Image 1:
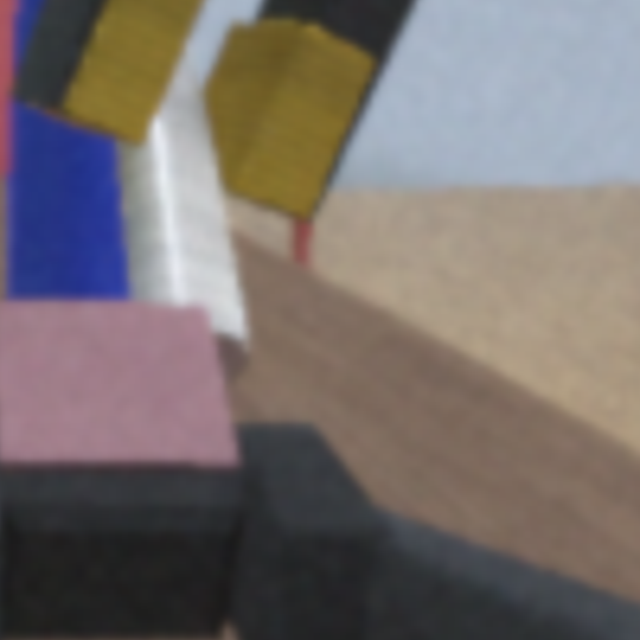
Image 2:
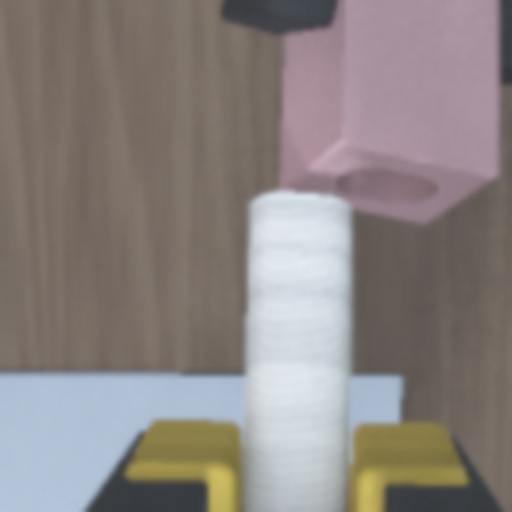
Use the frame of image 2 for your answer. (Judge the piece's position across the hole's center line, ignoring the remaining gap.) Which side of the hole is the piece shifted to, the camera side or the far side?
The camera side, 3.3 mm.

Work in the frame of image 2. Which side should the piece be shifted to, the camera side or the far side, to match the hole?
The far side, 3.3 mm.

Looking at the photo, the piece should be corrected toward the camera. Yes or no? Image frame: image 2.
No

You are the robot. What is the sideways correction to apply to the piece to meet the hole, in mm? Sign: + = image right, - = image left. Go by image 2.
+10.1 mm

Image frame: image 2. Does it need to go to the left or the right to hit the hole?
right

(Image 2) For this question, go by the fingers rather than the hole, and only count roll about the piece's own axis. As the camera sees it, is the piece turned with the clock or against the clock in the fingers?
with

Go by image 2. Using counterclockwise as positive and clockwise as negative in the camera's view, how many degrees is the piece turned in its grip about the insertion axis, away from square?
-9°

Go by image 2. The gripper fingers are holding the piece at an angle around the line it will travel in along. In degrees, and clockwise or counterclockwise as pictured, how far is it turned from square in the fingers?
9 degrees, clockwise

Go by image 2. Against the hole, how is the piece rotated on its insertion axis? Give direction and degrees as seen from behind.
Anticlockwise 16°

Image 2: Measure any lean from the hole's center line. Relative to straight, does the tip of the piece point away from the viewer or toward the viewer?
away
